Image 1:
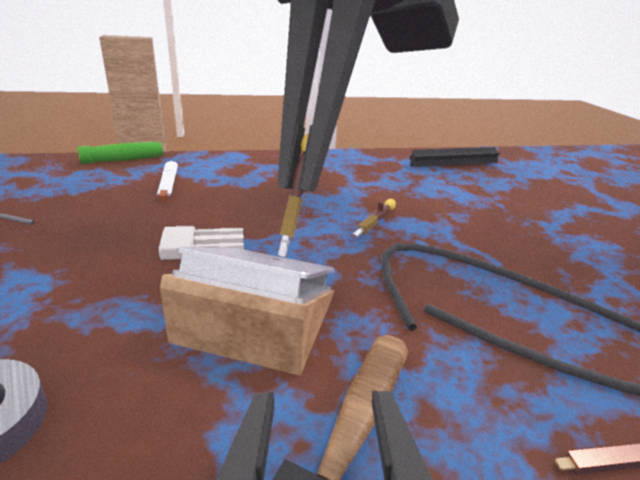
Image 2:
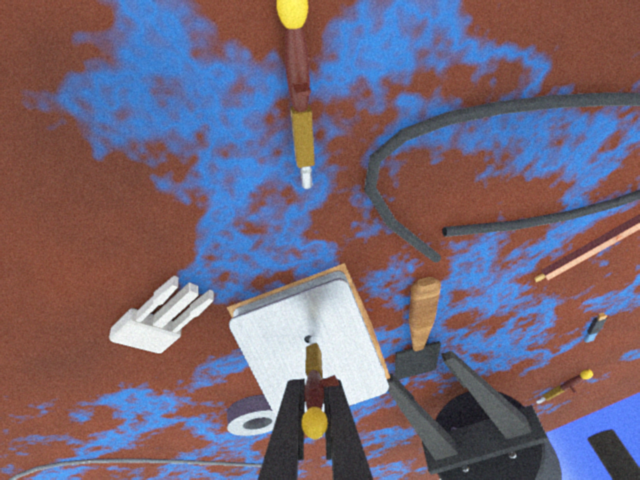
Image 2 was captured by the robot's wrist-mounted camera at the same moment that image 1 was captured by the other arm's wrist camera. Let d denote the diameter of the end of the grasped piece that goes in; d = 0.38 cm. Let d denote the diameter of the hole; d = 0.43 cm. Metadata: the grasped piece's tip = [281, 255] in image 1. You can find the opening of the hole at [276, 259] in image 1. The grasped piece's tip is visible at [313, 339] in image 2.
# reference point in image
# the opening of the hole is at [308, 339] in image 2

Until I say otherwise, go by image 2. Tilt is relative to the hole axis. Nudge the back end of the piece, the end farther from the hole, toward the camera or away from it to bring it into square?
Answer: Away from it
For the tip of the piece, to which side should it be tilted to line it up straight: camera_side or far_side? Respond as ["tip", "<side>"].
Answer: ["tip", "camera_side"]
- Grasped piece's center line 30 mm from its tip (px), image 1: [296, 196]
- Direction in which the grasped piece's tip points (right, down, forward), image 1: [-0.23, 0.97, -0.08]
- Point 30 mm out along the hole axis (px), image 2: [308, 380]
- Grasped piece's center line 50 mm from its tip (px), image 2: [314, 407]
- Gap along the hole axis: 2.1 mm
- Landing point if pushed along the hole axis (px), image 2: [313, 337]
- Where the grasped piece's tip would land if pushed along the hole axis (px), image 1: [280, 260]
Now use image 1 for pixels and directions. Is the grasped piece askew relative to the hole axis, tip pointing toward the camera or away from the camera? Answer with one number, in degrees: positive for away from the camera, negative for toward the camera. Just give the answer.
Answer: -4.2
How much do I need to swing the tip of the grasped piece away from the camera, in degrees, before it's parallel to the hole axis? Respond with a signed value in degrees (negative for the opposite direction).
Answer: 4.2
